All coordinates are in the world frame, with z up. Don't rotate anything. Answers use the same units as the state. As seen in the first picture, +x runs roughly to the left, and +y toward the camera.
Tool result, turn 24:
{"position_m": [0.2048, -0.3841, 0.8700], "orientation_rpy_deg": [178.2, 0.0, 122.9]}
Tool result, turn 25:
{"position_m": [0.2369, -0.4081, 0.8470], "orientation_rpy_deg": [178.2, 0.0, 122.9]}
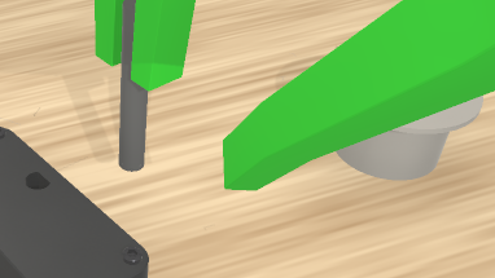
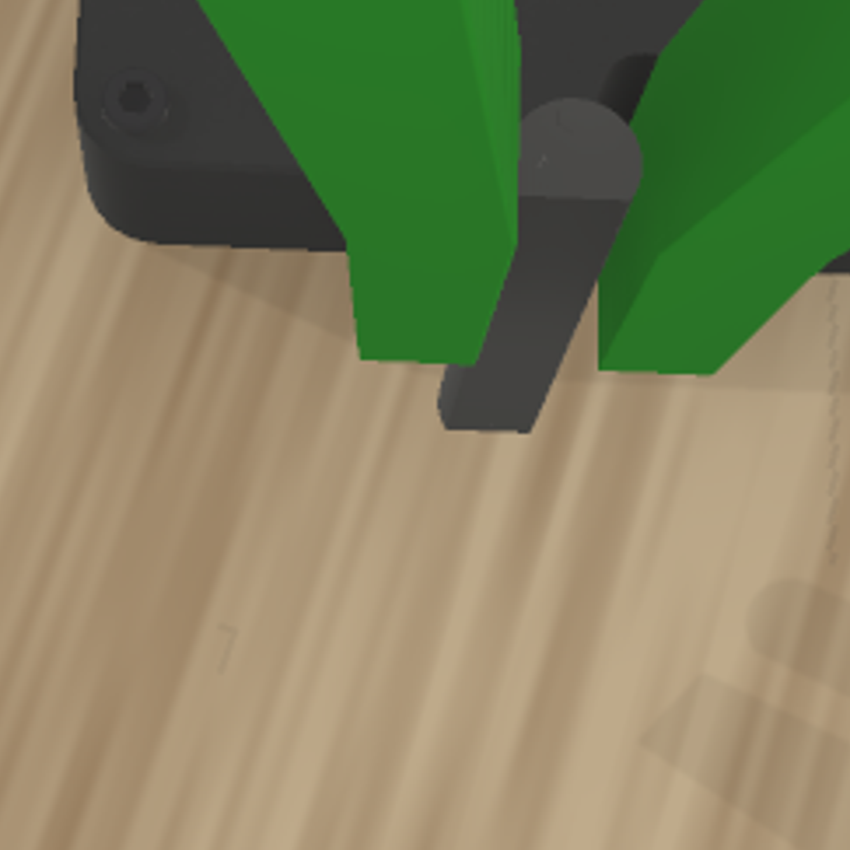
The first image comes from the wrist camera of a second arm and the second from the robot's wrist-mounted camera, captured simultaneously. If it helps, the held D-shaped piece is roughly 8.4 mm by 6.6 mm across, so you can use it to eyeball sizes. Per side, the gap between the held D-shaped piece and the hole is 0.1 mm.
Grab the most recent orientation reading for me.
[178.2, 0.0, 122.9]
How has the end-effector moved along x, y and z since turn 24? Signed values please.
[0.0321, -0.0240, -0.0230]
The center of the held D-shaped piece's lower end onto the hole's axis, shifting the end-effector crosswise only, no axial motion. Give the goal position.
[0.2679, -0.4040, 0.8470]
